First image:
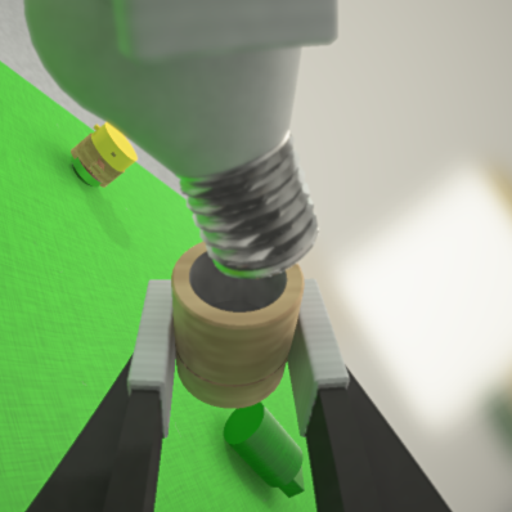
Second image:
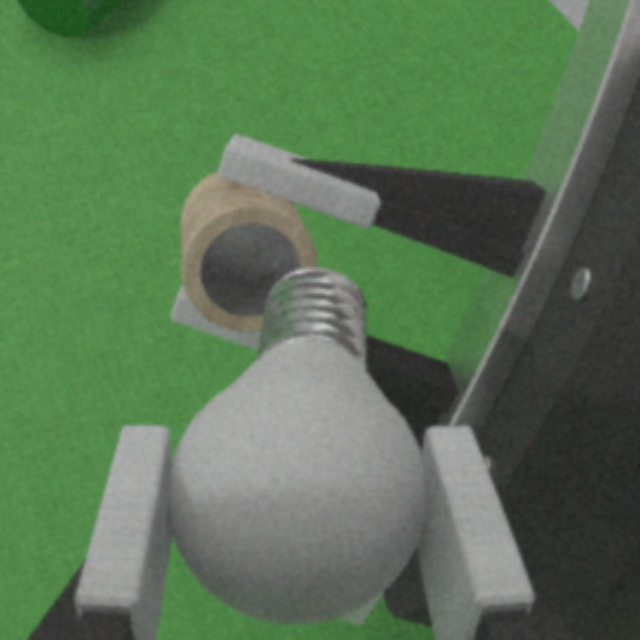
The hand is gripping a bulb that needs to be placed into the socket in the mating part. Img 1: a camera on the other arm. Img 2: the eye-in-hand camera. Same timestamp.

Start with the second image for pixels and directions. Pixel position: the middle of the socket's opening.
[250, 271]
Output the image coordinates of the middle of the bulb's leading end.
[316, 305]
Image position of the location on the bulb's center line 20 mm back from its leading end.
[305, 419]
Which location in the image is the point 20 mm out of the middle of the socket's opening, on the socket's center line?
[264, 330]
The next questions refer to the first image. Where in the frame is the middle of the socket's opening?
[238, 275]
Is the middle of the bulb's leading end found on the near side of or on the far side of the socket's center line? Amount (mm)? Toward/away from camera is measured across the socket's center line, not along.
near side, 7.1 mm
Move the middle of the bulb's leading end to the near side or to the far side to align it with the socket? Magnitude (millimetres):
far side, 7.1 mm
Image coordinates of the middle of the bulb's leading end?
[265, 243]
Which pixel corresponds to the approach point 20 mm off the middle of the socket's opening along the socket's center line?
[244, 160]
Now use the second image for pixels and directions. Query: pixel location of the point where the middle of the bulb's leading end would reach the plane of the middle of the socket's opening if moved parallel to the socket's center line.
[302, 270]
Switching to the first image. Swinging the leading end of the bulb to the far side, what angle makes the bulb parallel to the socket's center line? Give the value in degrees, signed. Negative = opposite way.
3
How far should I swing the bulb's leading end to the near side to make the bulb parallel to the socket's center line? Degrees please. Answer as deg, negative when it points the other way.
-3
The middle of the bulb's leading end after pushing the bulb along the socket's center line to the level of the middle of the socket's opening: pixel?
[257, 311]
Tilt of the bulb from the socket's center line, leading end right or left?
right
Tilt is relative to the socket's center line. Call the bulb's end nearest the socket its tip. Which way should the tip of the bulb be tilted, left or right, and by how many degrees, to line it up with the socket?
Left, 21 degrees
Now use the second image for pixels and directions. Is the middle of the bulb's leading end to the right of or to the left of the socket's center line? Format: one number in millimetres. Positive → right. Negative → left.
7.4
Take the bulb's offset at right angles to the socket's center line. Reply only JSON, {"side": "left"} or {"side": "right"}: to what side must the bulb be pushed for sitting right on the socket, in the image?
{"side": "left"}
